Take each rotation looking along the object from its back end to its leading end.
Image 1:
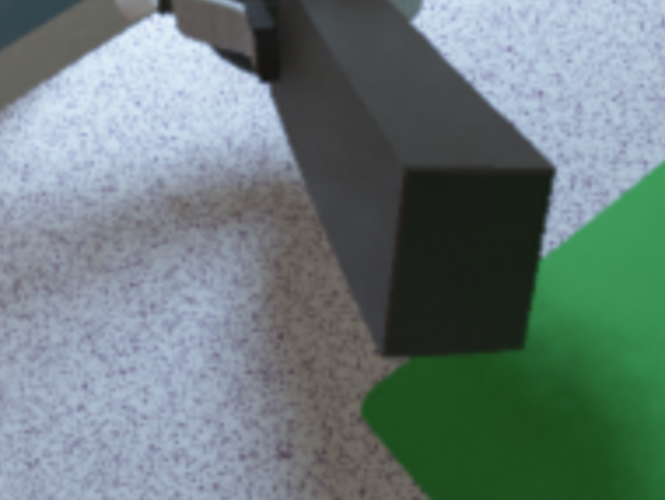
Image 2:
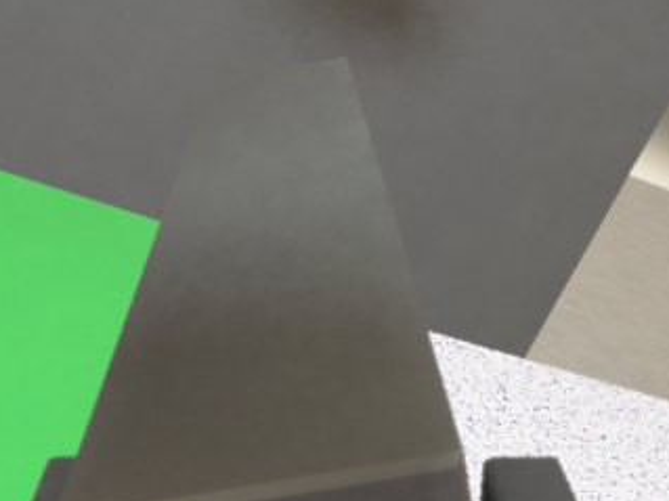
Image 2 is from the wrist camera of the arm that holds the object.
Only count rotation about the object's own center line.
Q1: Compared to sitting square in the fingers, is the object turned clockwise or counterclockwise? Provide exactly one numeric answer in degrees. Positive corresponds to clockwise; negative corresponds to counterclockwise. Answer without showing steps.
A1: -11

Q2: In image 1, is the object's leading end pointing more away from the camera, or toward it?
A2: Toward
